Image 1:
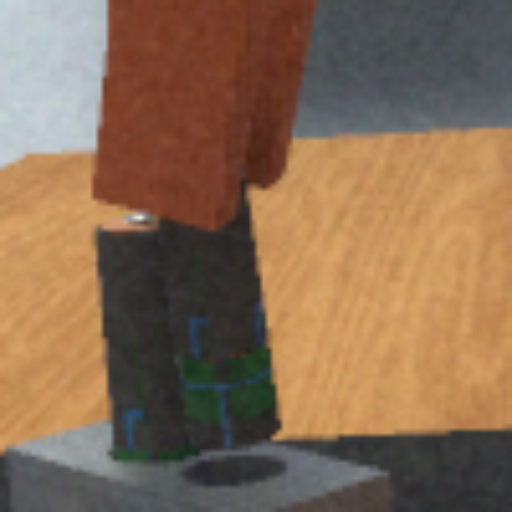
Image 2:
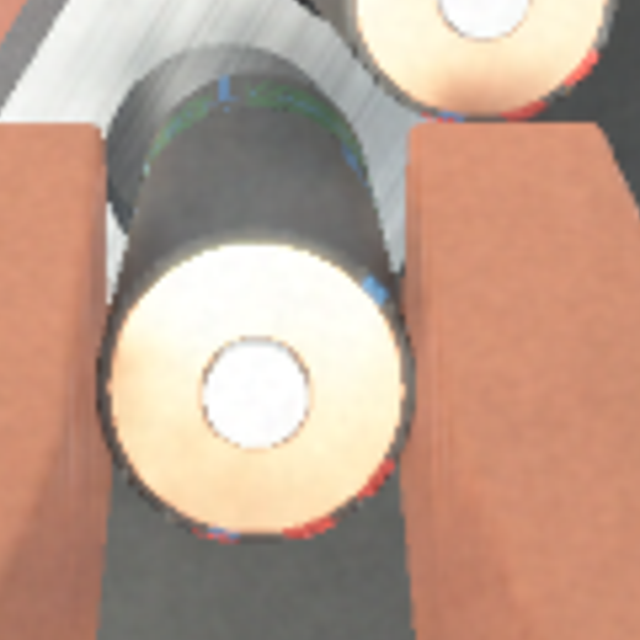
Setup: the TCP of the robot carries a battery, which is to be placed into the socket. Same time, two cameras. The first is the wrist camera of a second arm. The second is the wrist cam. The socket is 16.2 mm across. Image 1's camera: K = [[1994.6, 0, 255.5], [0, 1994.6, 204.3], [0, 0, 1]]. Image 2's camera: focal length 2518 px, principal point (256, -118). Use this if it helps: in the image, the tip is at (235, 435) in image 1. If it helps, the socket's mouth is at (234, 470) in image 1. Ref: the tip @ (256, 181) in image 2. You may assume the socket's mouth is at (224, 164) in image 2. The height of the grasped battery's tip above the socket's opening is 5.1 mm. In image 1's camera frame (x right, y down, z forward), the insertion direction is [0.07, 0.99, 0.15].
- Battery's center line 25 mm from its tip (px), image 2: (256, 266)

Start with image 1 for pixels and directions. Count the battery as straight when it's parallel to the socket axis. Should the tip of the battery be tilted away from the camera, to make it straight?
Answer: No

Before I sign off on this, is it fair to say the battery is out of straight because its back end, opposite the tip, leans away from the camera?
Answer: No

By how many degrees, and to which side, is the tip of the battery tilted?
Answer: 3.7° to the right

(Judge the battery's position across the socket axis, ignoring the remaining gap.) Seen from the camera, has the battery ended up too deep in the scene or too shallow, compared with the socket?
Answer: Too deep
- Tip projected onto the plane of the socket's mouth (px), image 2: (248, 165)
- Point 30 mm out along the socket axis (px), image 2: (268, 280)
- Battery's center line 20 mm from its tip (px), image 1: (217, 311)
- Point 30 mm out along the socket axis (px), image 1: (219, 279)
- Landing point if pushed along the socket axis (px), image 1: (238, 467)

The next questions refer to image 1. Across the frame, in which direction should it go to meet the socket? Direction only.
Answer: left

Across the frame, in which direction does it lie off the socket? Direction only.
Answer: right
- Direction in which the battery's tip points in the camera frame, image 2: [0.00, -0.06, 1.00]

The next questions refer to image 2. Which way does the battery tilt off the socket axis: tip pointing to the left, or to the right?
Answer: Right

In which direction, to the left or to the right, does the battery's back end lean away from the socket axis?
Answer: Left
